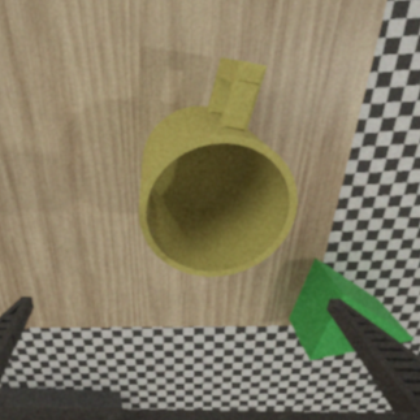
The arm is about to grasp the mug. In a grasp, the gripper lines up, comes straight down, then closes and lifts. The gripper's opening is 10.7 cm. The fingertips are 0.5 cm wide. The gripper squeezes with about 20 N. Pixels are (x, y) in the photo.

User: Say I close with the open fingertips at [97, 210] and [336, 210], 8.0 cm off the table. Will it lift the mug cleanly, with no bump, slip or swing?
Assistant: No.
